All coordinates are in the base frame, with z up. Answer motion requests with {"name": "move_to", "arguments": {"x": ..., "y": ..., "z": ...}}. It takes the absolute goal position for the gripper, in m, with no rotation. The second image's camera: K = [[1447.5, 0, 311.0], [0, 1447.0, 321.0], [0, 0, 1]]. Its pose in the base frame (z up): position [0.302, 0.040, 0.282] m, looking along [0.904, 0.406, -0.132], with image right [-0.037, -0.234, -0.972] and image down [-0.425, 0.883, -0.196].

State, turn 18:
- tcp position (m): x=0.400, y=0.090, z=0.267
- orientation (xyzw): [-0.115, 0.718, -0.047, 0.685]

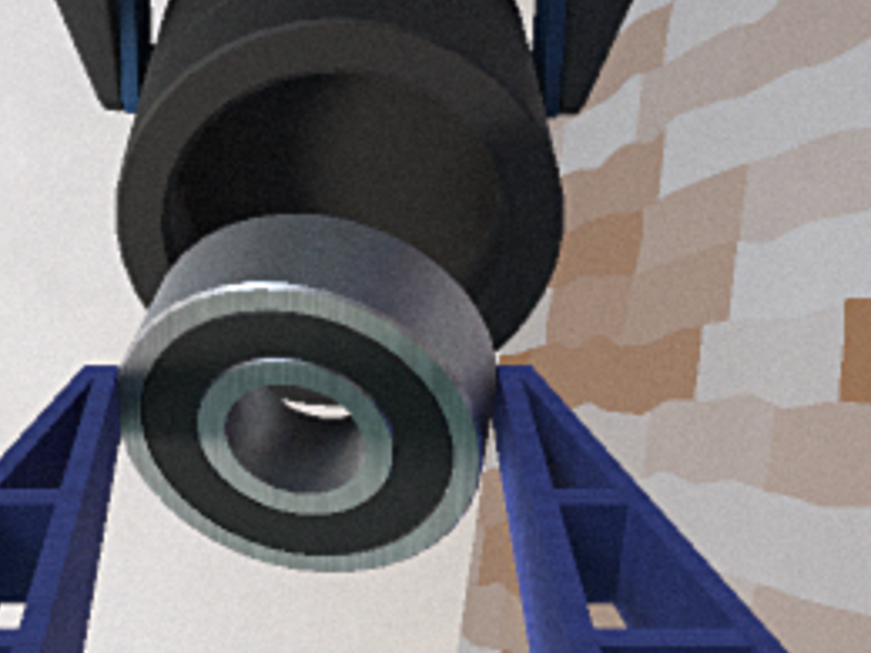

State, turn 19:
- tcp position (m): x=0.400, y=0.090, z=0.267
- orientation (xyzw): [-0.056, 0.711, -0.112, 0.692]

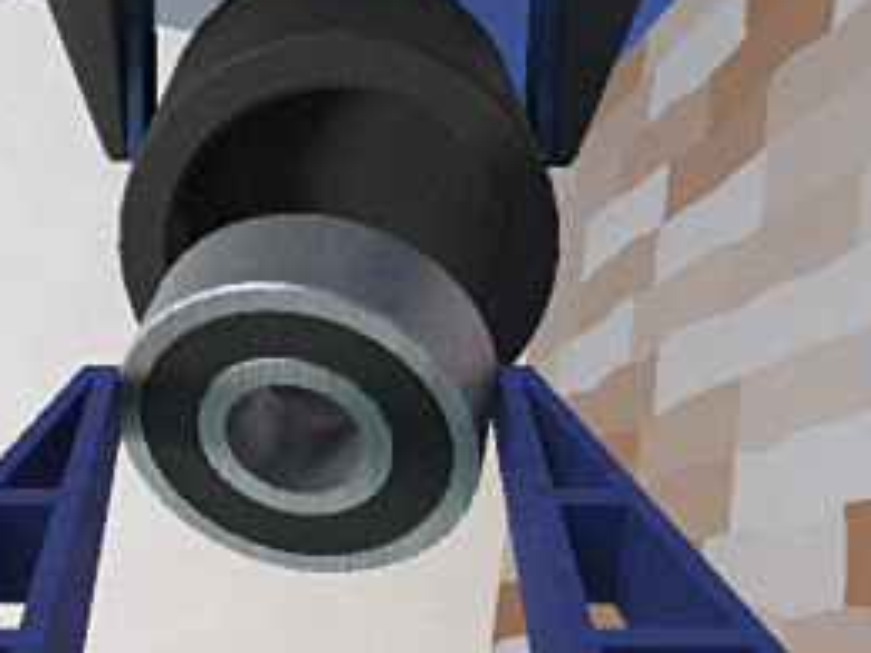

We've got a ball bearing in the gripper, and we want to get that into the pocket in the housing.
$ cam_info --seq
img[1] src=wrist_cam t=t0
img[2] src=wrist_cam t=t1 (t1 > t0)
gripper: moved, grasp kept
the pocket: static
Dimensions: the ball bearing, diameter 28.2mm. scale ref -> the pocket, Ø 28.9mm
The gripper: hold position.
{"name": "move_to", "arguments": {"x": 0.400, "y": 0.090, "z": 0.267}}
